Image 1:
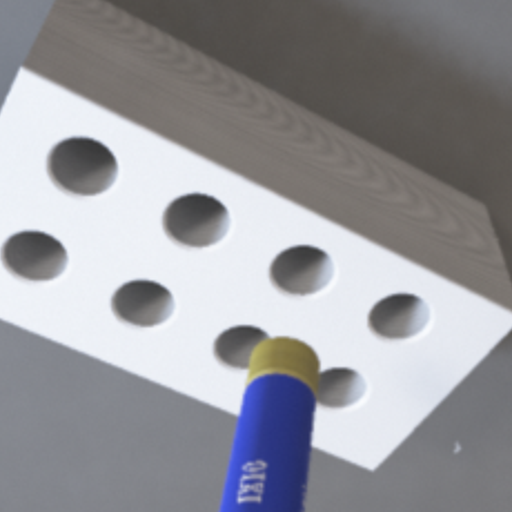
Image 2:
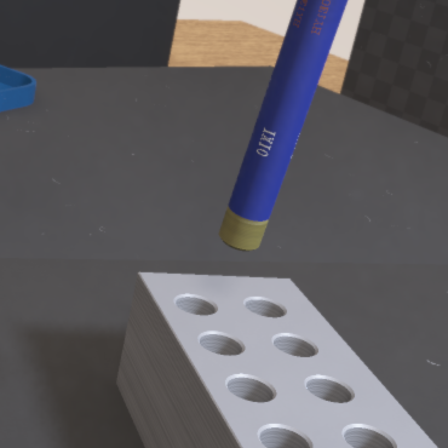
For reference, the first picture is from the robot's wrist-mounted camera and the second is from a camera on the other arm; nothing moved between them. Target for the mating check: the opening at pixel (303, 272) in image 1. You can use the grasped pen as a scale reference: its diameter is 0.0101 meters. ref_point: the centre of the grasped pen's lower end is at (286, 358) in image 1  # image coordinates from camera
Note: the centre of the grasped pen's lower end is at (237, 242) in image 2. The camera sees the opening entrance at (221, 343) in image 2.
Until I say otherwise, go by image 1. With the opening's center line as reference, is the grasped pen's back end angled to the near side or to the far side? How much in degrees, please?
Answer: near side, 1°
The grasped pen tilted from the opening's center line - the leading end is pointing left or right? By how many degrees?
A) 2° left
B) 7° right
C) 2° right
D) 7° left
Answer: B
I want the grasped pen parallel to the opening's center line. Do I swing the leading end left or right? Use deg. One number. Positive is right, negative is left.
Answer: -7
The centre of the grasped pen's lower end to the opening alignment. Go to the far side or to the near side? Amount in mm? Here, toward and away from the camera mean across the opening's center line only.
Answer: far side, 8.7 mm
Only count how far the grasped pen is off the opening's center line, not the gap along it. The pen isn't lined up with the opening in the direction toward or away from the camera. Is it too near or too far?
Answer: Too near
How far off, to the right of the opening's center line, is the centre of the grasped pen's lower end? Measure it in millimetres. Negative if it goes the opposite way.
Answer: -3.2
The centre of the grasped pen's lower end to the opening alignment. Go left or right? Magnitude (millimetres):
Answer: right, 3.2 mm
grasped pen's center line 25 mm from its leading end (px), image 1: (265, 493)
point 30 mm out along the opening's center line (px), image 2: (246, 237)
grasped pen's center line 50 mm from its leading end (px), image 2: (307, 42)
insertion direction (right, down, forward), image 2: [-0.16, 0.90, 0.40]
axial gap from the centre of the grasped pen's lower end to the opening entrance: 31.9 mm
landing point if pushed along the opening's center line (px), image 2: (210, 357)
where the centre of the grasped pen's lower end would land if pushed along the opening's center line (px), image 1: (283, 232)
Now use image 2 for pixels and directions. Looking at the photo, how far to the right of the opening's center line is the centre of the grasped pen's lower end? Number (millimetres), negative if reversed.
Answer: -1.8
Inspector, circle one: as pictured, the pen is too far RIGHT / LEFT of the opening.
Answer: Left
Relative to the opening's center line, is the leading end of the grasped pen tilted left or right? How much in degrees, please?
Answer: left, 5°
